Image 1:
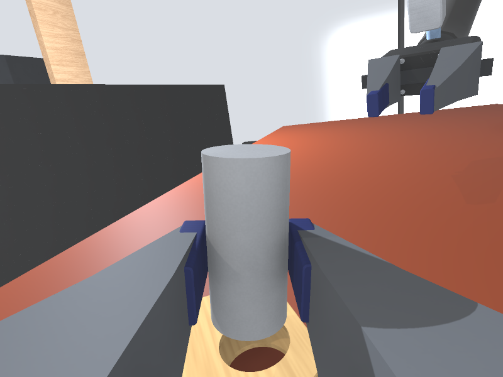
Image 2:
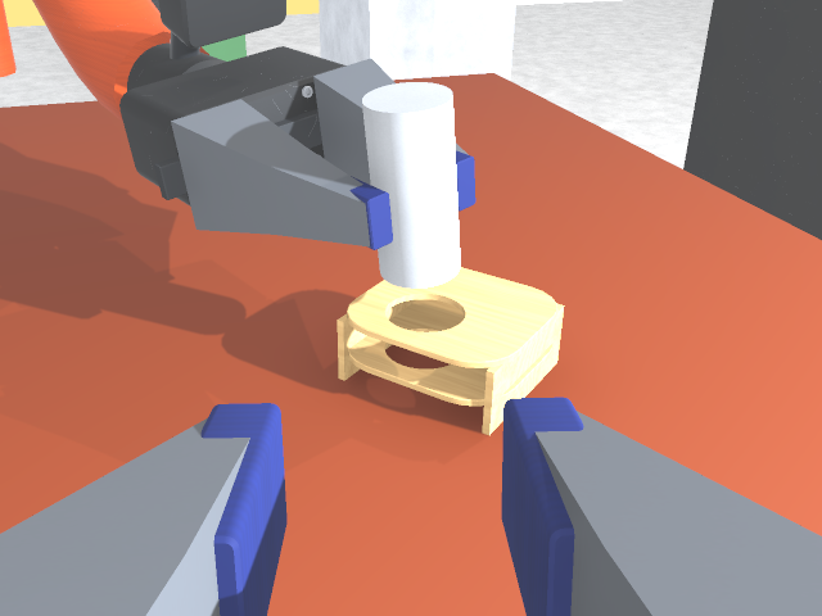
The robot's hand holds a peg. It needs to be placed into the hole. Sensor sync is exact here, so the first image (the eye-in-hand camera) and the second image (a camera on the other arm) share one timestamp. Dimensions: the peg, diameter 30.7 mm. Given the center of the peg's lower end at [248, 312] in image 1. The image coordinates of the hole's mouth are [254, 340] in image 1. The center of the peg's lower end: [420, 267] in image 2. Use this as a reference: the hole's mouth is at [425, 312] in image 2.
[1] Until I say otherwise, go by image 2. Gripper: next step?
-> Tilt the peg's tail end 5 deg right and 5 deg to the far side, pivoting on its lower end. Shift the peg 2 mm right and 3 mm to the near side. Then guide it straight in.
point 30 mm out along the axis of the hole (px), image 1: [244, 281]
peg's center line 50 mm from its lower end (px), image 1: [246, 195]
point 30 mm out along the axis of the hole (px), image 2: [427, 240]
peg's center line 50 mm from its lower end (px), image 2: [410, 142]
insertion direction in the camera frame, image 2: [-0.02, 0.88, 0.48]
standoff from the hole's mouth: 18 mm
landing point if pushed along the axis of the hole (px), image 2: [419, 308]
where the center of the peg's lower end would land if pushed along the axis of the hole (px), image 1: [254, 347]
